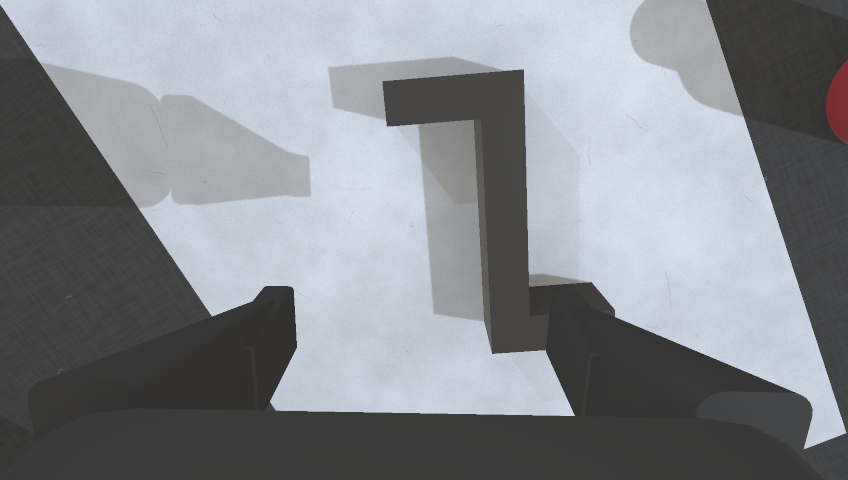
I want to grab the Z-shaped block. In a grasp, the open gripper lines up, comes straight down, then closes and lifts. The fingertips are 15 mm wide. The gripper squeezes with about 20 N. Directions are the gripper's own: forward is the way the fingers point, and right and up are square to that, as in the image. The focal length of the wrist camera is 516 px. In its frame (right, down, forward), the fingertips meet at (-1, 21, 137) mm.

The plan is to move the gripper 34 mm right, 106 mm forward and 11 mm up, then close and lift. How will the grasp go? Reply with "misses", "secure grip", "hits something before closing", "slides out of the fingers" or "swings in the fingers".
secure grip

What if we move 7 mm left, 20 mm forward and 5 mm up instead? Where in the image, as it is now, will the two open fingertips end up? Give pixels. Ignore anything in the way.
(288, 272) and (511, 276)

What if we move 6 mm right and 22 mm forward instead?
(332, 287) and (551, 291)

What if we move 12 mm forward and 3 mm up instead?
(305, 290) and (539, 294)

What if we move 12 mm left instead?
(249, 317) and (501, 321)

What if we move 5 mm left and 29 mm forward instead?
(303, 279) and (513, 283)

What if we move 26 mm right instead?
(394, 319) and (646, 324)

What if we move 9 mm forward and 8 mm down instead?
(304, 331) and (538, 335)
